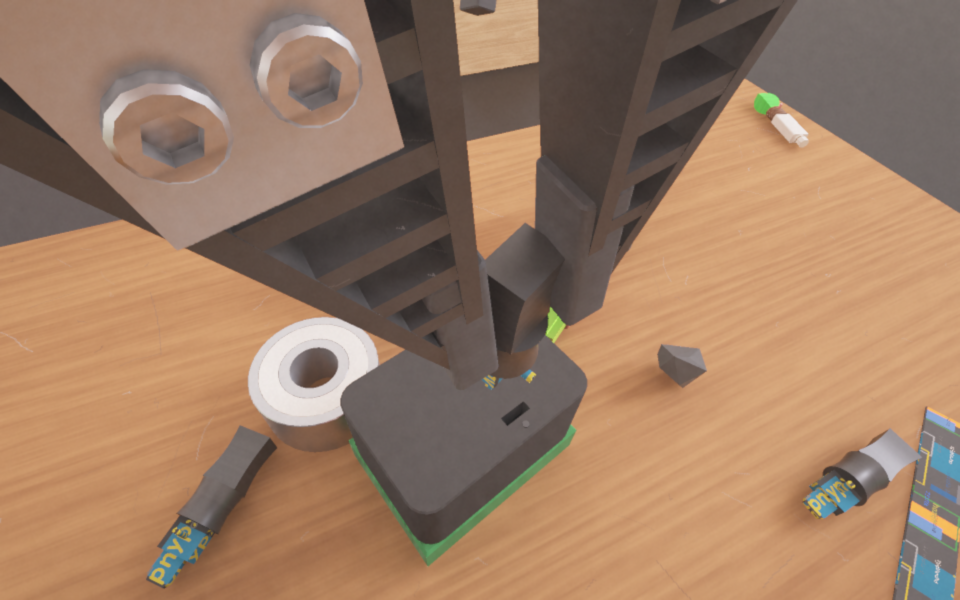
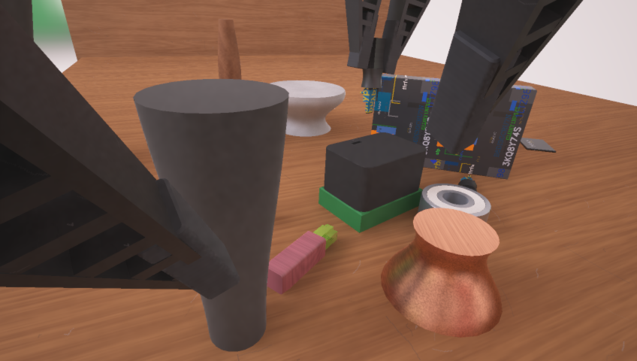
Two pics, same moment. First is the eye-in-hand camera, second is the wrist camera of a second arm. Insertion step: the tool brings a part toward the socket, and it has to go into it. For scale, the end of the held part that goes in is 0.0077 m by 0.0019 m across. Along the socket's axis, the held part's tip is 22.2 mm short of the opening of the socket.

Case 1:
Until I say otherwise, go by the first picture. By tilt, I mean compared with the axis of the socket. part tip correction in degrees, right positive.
2.1

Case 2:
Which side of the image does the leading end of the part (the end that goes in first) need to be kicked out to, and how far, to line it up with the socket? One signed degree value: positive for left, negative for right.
-2.1°

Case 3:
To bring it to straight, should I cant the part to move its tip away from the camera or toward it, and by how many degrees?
Tip toward the camera, 6.6°

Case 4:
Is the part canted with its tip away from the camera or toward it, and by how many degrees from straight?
Tip away from the camera, 6.6°

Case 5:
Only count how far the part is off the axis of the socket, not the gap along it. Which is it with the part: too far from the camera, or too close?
Too close to the camera, 3.0 mm.

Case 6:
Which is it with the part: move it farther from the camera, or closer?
Move it farther from the camera, 3.0 mm.

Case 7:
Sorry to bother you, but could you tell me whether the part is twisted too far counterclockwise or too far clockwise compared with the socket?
Counterclockwise

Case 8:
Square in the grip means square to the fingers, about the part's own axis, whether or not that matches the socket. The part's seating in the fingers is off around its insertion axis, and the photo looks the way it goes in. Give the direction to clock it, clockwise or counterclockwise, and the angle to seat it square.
clockwise, 19.0°
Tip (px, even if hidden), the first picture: (497, 379)
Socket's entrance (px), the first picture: (515, 413)
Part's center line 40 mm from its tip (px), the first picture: (517, 291)
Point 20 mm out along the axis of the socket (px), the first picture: (523, 378)
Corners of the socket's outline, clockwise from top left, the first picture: (500, 418), (523, 401), (530, 408), (507, 426)
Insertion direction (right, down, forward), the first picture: [-0.05, 0.63, 0.78]
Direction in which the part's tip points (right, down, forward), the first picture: [-0.06, 0.53, 0.85]
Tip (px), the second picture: (369, 113)
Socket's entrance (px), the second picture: (356, 142)
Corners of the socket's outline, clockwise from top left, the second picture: (351, 143), (359, 140), (362, 142), (353, 144)
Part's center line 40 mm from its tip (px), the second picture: (374, 53)
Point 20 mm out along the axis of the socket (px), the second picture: (359, 116)
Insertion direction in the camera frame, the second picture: [-0.04, 0.89, 0.46]
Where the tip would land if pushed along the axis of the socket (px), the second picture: (365, 142)
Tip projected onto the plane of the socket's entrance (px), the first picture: (491, 418)

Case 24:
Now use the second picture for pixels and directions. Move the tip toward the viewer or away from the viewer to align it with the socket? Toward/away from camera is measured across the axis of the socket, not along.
Toward

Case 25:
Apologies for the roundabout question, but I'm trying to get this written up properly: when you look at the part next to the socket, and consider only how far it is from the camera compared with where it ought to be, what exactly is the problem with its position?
It's too far from the camera

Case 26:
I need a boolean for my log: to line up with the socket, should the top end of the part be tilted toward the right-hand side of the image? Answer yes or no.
yes

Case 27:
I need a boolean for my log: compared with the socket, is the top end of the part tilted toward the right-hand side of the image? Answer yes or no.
no
